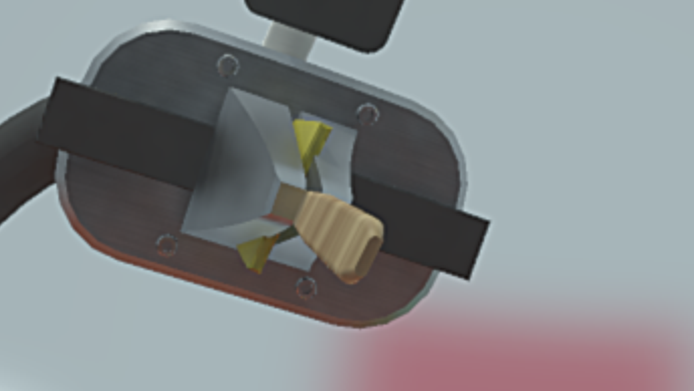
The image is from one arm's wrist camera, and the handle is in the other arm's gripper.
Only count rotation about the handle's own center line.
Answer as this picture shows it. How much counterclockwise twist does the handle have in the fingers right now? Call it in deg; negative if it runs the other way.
-7.7
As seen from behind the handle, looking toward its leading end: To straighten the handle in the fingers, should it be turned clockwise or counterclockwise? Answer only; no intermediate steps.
Clockwise
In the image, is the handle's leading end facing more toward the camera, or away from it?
Toward
